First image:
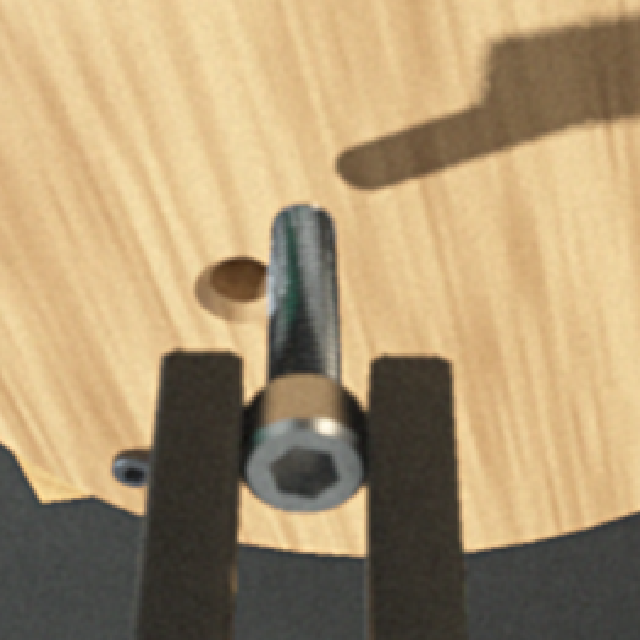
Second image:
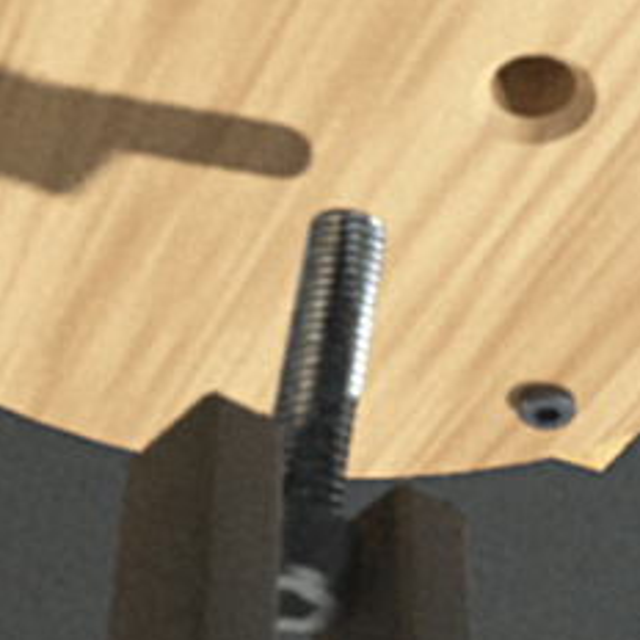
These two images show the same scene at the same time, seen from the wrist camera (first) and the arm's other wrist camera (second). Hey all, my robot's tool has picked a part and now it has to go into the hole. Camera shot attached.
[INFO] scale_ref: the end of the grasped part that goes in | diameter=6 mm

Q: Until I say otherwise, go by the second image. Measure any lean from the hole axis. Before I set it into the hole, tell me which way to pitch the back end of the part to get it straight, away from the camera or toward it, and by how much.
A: Toward the camera by 7°
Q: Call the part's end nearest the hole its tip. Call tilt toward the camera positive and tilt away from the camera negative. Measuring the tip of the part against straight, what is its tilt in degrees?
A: +7°
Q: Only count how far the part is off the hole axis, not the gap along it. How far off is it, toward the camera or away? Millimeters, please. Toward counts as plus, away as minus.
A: -7 mm
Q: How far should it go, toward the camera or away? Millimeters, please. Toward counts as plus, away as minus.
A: +7 mm
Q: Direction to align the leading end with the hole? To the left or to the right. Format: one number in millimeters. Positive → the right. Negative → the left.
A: 14
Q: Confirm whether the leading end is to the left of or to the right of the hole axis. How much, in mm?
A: 14 mm left
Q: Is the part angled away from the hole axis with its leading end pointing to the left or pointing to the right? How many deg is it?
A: 7° right
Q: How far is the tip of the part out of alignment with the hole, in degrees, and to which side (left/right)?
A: 7 degrees, right
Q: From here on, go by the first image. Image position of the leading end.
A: (303, 228)
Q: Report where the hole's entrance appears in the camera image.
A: (242, 290)
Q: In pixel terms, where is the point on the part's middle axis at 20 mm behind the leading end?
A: (303, 379)
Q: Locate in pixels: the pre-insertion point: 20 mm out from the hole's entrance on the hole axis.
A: (231, 460)
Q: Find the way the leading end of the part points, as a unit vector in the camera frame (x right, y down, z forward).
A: [-0.01, -0.52, 0.85]
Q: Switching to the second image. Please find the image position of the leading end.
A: (347, 229)
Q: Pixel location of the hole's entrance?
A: (533, 99)
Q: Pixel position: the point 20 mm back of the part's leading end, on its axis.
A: (304, 465)
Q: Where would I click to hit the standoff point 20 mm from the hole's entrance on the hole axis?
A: (546, 307)
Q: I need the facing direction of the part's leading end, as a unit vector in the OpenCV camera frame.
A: [0.16, -0.79, 0.60]
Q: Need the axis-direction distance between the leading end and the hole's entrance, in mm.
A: 6
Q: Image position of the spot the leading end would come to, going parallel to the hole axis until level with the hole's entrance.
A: (350, 172)
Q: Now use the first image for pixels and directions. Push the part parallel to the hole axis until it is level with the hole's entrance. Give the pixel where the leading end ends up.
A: (304, 181)
